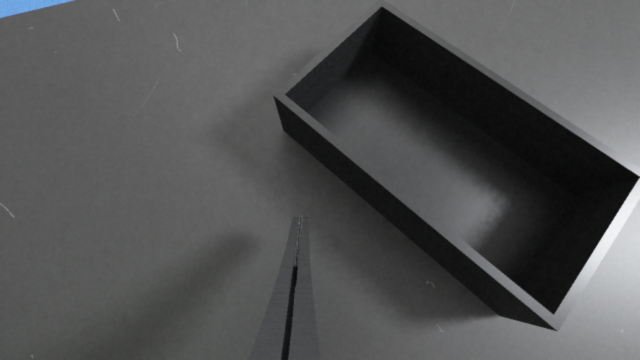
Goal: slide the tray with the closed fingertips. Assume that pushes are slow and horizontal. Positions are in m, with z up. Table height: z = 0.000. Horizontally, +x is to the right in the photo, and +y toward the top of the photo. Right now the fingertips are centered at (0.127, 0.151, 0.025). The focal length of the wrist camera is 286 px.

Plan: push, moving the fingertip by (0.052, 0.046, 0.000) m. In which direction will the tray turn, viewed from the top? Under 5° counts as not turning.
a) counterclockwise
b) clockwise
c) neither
b

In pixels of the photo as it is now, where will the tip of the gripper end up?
(405, 133)

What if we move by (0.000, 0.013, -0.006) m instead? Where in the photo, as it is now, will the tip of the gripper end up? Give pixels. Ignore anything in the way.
(302, 200)

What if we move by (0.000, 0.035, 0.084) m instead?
(275, 5)
